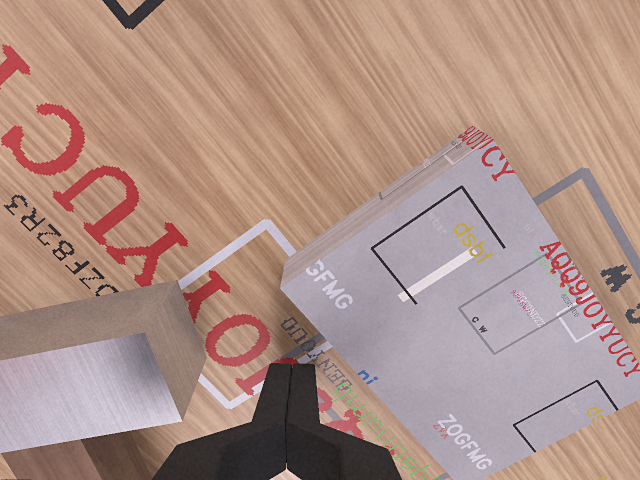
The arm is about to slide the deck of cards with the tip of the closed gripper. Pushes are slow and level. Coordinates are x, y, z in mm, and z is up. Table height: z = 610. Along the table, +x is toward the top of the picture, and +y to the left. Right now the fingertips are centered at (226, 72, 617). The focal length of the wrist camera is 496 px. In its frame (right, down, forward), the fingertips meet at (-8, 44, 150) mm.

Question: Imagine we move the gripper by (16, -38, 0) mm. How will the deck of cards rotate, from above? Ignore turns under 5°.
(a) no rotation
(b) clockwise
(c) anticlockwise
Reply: a
